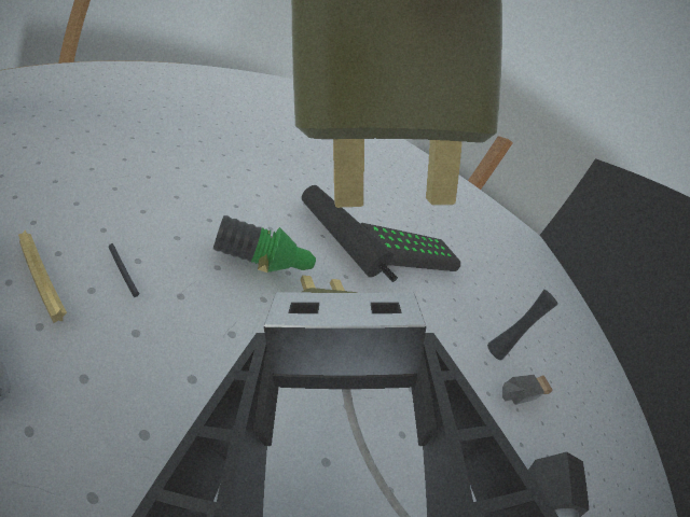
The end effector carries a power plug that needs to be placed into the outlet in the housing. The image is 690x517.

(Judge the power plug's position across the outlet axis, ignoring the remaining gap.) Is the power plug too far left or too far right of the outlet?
right
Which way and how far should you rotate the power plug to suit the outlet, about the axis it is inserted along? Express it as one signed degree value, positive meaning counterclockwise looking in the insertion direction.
-4.9°
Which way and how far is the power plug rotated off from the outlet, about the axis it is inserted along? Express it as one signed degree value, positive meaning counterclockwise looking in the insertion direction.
+4.9°
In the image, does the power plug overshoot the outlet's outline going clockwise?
No.
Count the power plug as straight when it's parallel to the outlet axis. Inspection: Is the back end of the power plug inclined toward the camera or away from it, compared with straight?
The back end is inclined 5.2° toward the camera.
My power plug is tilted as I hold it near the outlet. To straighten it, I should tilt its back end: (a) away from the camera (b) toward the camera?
a
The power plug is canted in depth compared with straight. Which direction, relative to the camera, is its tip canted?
Away from the camera
